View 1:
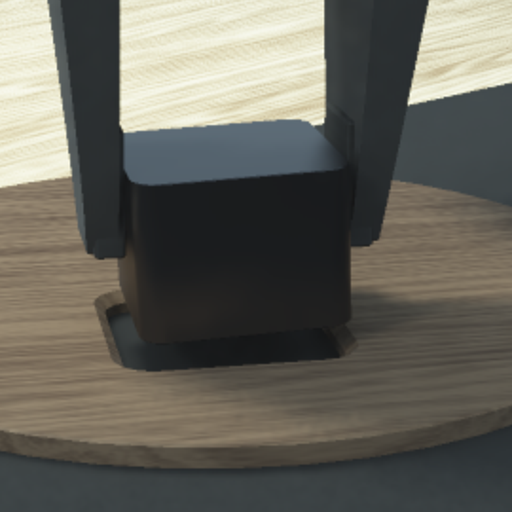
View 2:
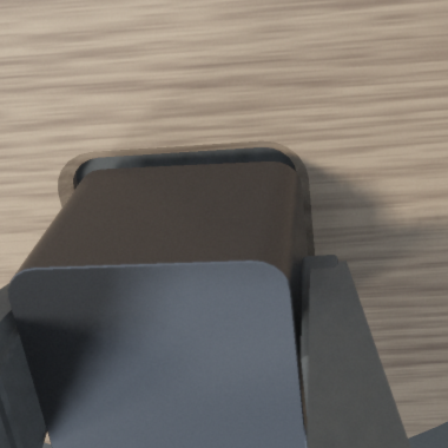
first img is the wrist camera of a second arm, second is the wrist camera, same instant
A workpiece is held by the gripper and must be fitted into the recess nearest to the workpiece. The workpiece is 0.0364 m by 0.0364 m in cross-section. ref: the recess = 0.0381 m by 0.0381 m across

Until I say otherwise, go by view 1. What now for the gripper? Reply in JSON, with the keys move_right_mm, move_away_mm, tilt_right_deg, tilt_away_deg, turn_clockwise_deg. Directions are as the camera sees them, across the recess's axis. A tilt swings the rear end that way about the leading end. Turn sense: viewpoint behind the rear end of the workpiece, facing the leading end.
{"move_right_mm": -1.7, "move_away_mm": -1.5, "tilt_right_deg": 2, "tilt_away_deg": 0, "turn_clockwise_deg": 0}

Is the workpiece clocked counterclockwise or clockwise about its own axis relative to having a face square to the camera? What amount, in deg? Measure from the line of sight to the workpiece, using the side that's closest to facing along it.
10° counterclockwise
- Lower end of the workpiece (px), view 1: (231, 300)
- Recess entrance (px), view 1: (221, 322)
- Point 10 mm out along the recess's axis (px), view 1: (221, 268)
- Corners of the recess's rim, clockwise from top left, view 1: (101, 294), (303, 281), (353, 353), (127, 368)
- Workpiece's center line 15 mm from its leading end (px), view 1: (227, 218)
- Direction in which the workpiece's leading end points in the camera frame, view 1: [0.04, 0.92, 0.39]
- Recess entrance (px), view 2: (193, 255)
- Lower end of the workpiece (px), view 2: (200, 261)
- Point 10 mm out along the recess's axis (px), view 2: (183, 291)
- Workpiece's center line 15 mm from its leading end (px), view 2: (182, 319)
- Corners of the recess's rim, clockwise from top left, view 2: (63, 164), (293, 150), (310, 337), (106, 347)
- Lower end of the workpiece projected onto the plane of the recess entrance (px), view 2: (203, 249)
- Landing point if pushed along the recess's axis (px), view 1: (231, 319)
